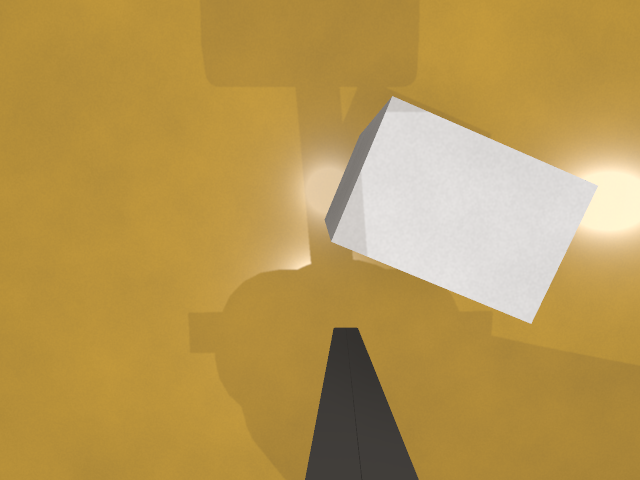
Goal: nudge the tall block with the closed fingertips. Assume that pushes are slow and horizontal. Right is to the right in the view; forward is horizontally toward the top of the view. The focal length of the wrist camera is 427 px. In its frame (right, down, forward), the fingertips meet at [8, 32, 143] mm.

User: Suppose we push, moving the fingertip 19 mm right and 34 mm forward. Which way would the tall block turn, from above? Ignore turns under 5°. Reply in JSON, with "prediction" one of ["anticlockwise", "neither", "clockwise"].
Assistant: {"prediction": "neither"}
